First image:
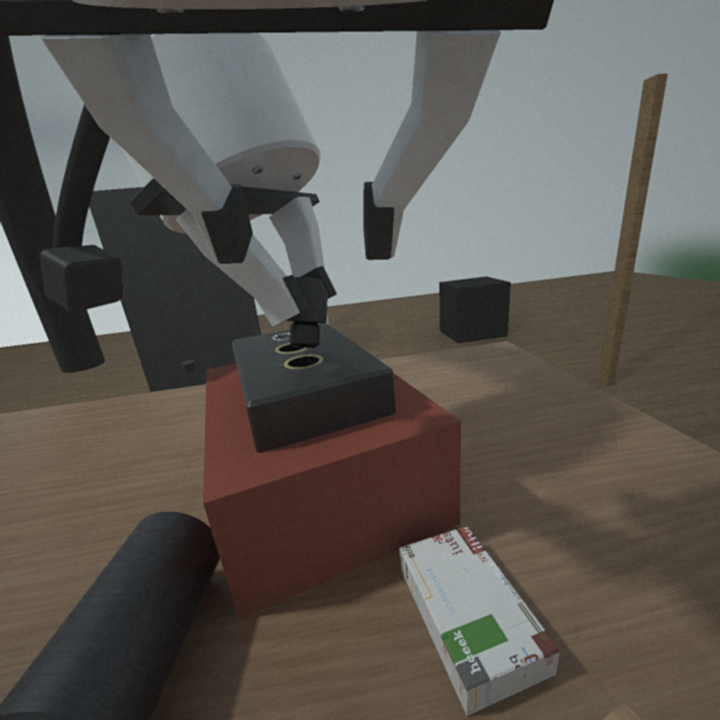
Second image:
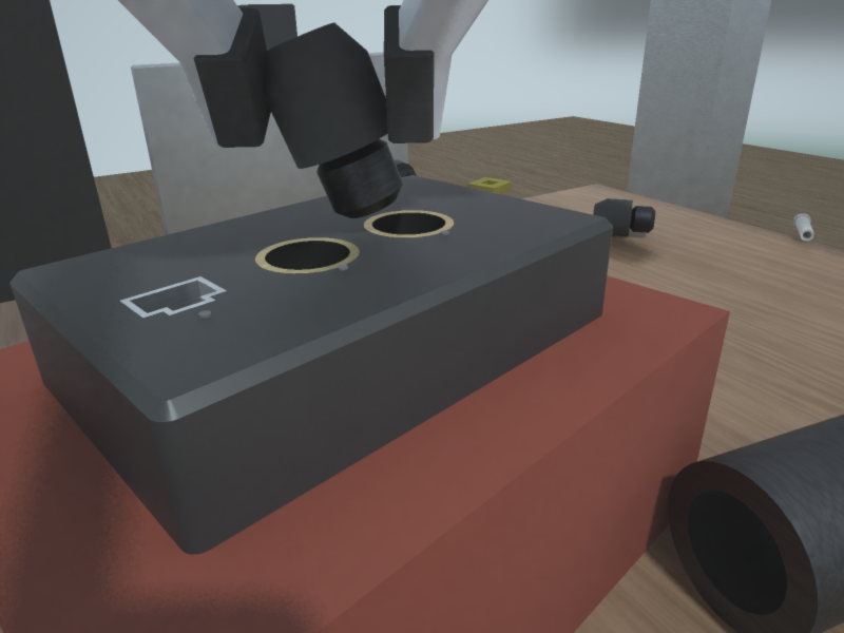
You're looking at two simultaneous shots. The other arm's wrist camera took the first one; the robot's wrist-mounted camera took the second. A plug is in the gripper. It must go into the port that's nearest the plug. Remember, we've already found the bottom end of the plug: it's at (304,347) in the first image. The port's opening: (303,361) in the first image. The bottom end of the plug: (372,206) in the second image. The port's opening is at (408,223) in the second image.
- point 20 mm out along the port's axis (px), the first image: (297,324)
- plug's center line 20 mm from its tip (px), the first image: (306,310)
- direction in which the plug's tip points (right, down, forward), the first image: [-0.05, 1.00, 0.04]
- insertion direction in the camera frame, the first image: [0.09, 0.93, 0.35]
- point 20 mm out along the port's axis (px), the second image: (406,132)
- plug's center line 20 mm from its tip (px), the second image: (334,118)
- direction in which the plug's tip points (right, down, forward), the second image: [0.36, 0.84, 0.40]
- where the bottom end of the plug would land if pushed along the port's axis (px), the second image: (374,228)
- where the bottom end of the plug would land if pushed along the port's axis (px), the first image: (305,356)
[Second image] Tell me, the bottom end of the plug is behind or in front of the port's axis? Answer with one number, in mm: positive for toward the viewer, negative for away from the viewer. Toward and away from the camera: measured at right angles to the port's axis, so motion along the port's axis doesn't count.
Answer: 2.8
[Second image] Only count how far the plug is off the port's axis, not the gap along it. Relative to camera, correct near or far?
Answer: Far
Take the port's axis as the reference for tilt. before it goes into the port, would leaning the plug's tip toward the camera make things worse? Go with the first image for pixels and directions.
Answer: yes
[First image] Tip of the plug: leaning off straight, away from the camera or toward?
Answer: Toward
